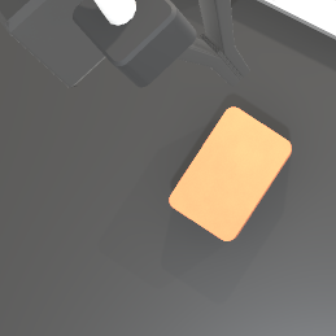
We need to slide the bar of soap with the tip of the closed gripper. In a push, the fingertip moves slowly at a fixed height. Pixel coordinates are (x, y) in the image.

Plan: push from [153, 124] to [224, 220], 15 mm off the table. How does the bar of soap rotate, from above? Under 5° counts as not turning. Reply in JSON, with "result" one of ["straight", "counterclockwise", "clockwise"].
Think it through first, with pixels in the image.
In the image, it goes mostly down.
The center of mass is at [231, 174].
The push's line passes left of the center of mass.
Pushing down, left of the center of mass, turns it counterclockwise.
Answer: {"result": "counterclockwise"}
